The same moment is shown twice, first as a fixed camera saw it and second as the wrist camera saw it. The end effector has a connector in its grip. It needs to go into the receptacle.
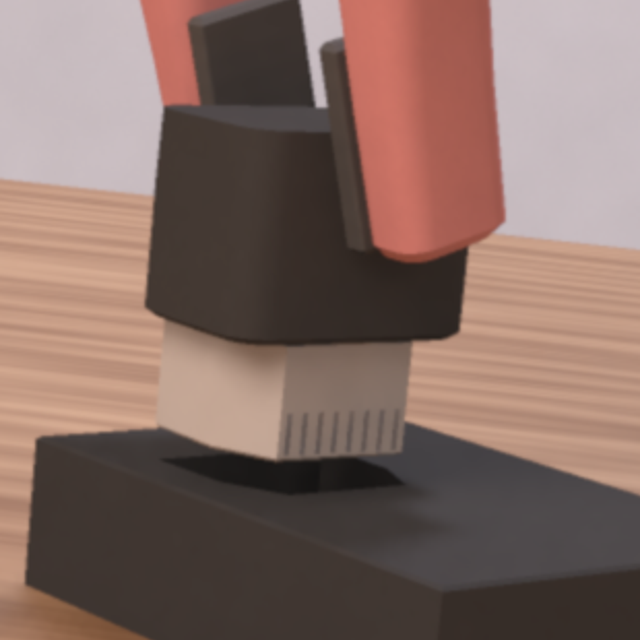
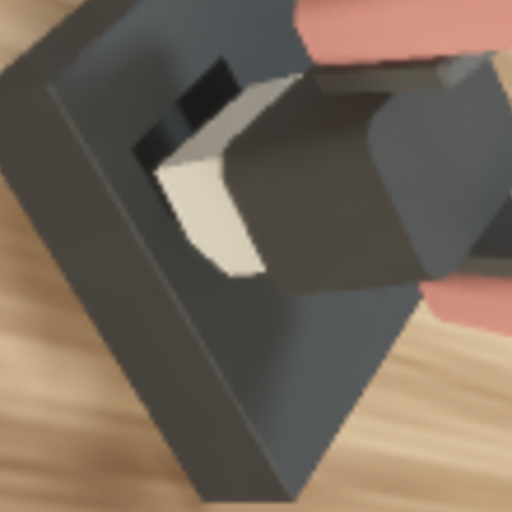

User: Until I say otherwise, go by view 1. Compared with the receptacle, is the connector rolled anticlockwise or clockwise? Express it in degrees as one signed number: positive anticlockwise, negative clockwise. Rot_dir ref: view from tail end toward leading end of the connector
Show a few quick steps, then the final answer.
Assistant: Across its leading end, its midline runs from (200, 444) to (377, 435)
Matched to the receptacle, that would run from (205, 446) to (372, 433)
So it's rolled about 4° clockwise
Final answer: -4
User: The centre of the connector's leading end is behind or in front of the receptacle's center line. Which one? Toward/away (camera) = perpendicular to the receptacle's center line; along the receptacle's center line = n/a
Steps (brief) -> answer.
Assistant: View 1: leading end at (290, 440), receptacle at (294, 471)
View 2: leading end at (232, 184), receptacle at (210, 156)
Let g be the gap along the axis, d the offset away from view 1's camera, and s the offset to the right in view 1
s ≈ -0.5 mm
In view 1 it looks 2.6 mm out along the axis: 0.98 g + 0.21 d = 2.6
In view 2 it looks 3.4 mm across the axis (down is positive): -0.97 d + 0.24 s = 3.4
Solving: g = 3.4 mm, d = -3.6 mm
Final answer: In front
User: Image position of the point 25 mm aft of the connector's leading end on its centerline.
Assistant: (319, 145)
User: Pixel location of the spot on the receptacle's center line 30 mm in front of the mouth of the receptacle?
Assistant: (327, 122)
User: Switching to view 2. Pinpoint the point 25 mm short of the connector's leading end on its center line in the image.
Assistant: (434, 150)
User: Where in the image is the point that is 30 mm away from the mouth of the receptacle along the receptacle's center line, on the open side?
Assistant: (449, 110)
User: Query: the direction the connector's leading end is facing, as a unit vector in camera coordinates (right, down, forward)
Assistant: [-0.73, 0.21, 0.65]
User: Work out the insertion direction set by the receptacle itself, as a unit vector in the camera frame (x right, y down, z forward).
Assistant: [-0.73, 0.21, 0.65]
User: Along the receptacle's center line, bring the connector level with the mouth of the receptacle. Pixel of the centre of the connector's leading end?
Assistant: (207, 189)
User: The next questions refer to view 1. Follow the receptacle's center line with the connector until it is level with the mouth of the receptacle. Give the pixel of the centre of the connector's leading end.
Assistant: (286, 479)
